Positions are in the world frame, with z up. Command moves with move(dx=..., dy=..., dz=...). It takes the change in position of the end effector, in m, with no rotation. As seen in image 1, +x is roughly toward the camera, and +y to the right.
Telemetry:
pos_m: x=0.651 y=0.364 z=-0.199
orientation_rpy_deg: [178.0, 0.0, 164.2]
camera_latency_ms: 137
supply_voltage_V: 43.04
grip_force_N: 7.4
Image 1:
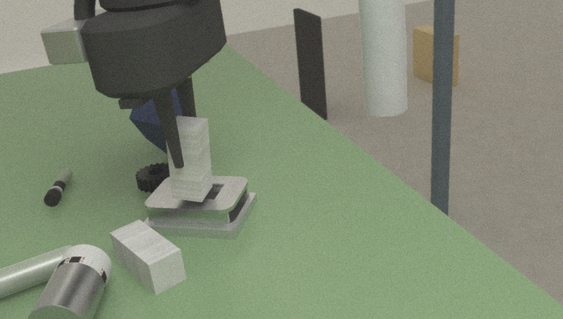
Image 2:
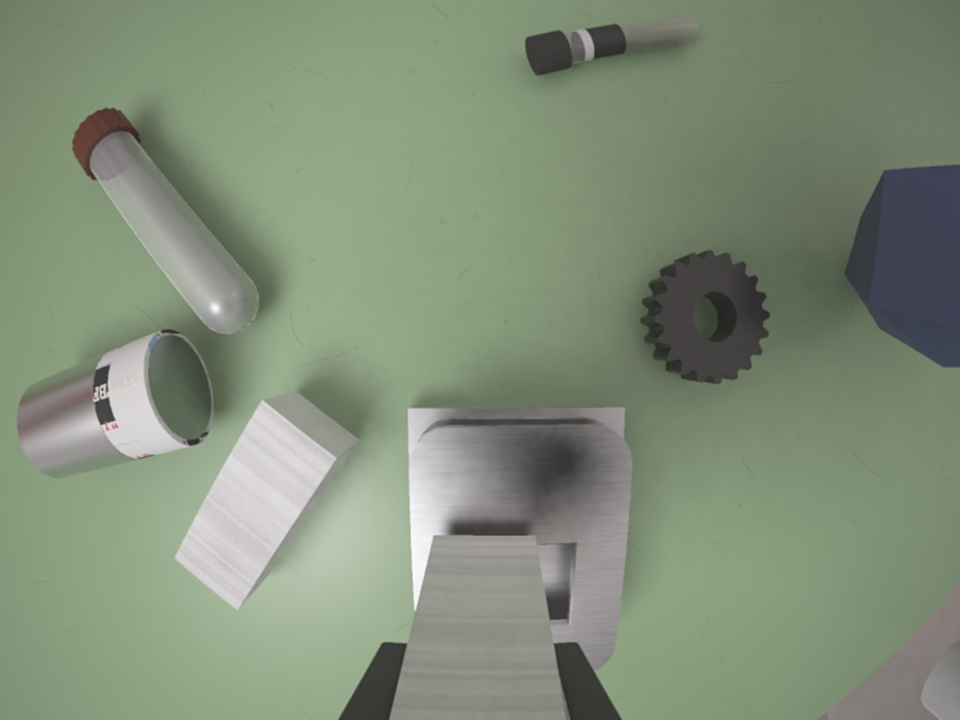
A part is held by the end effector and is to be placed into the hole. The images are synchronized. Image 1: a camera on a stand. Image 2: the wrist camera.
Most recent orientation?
[178.0, 0.0, 164.2]

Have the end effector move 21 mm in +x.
move(dx=0.021, dy=0.000, dz=0.000)
